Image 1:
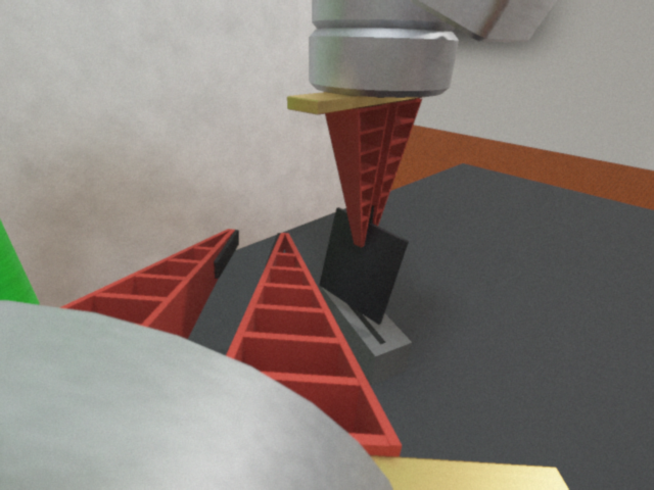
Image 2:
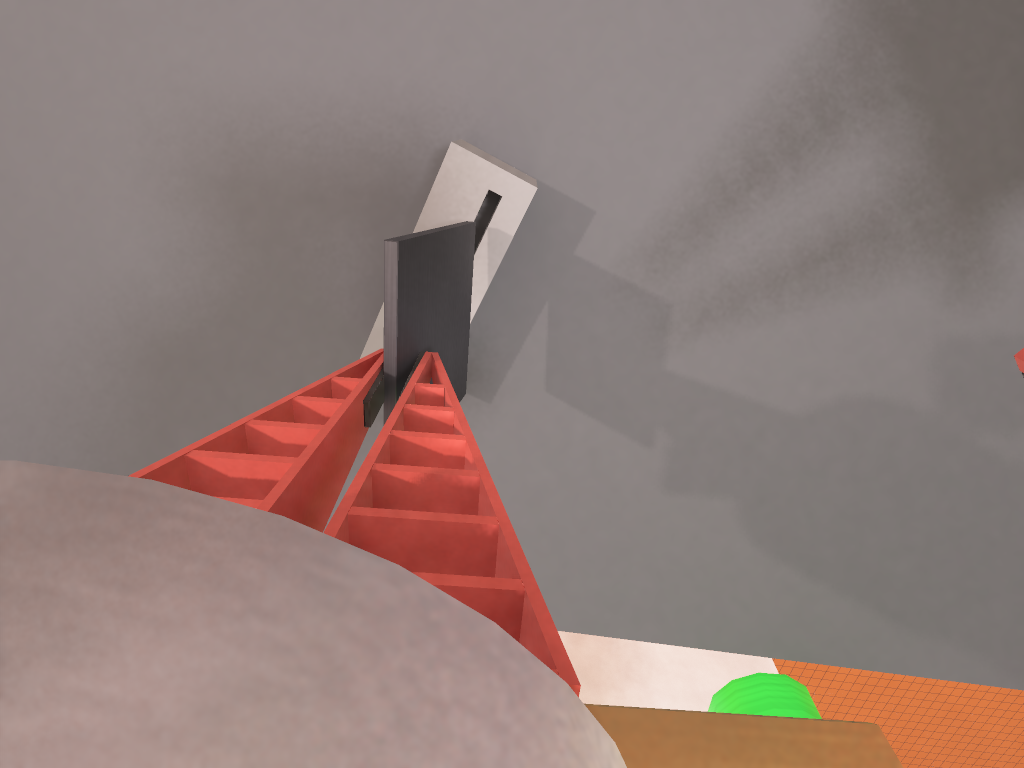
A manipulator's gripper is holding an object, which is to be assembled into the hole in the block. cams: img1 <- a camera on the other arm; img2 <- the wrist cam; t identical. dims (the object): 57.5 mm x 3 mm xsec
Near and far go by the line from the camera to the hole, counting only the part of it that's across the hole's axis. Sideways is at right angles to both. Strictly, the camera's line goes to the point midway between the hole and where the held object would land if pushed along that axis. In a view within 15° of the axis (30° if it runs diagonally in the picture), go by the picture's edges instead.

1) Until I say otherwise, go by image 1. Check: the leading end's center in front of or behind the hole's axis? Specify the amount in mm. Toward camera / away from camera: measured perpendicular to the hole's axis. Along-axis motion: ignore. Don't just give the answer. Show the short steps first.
Image 1: leading end at (348, 303), hole at (361, 316)
Image 2: leading end at (466, 311), hole at (457, 274)
Let g be the gap along the axis, d the offset away from image 1's camera, and s the offset to the right in image 1
s ≈ -10.4 mm
In image 1 it looks 8.6 mm out along the axis: 0.75 g + 0.66 d + 0.02 s = 8.6
In image 2 it looks 9.6 mm out along the axis: 0.27 g + 0.8 d - 0.53 s = 9.6
Solving: g = 10.3 mm, d = 1.6 mm
=> 1.6 mm behind
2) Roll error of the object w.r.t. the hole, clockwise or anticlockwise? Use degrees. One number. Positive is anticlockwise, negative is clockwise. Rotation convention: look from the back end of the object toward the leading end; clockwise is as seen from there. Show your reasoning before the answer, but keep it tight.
Across its leading end, its midline runs from (320, 284) to (379, 324)
Matched to the hole, that would run from (331, 282) to (368, 329)
So it's rolled about 23° anticlockwise
=> 23
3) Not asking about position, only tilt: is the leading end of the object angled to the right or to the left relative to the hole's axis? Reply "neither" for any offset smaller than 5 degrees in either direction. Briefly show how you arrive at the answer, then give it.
Leading end at (348, 303)
50 mm back along its center line: (364, 244)
If it were straight, that would be at (352, 245)
The difference has a component of 11.9 px to the right
At about 1.48 px/mm, that's 11.9 / 1.48 = 8.0 mm
Its back end leans asin(8.0 / 50) = 9° that way, so its leading end points to the left
=> left
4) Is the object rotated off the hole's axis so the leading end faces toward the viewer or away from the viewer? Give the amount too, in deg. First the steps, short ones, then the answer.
If it were straight, the object would be seen about 51° from end-on
It's seen about 56° from end-on
Its back end leans 56 - 51 = 5° away from the viewer, so its leading end points toward the viewer
=> 5 degrees toward
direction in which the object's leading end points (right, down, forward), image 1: [-0.19, 0.88, 0.44]
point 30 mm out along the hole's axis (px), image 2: (445, 300)
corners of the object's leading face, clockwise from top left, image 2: (466, 221), (476, 222), (466, 393), (457, 392)
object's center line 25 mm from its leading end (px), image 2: (444, 330)
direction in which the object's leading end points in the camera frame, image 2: [0.16, -0.31, 0.94]
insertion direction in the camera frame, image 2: [0.01, -0.41, 0.91]
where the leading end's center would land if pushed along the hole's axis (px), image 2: (469, 302)
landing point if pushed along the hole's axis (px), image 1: (347, 314)
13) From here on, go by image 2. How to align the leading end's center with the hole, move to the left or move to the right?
left
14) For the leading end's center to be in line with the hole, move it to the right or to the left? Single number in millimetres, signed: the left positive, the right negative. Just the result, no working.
7.2
